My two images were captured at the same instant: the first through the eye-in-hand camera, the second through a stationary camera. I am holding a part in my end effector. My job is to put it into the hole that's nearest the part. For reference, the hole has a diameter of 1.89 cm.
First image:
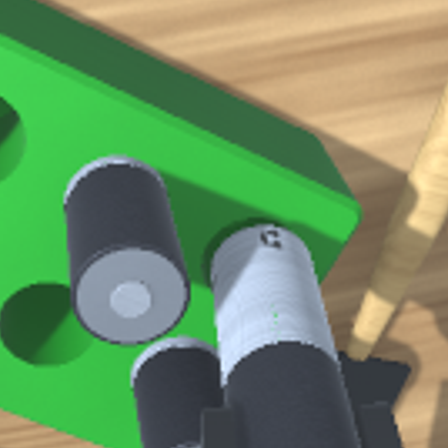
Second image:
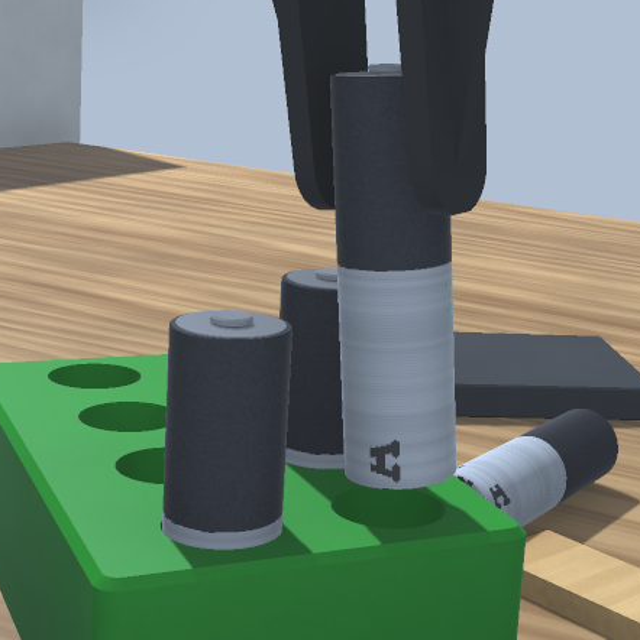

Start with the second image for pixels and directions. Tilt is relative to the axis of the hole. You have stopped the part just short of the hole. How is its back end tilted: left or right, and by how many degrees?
Left, 5.5°

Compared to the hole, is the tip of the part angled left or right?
Right.

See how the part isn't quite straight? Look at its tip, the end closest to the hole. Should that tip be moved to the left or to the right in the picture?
Left

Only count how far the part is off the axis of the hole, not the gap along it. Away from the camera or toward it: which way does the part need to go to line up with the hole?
toward

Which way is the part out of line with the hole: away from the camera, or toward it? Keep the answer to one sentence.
It is out of line away from the camera.

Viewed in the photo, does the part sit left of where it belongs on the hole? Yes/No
No

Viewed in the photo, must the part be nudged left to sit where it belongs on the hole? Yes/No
Yes
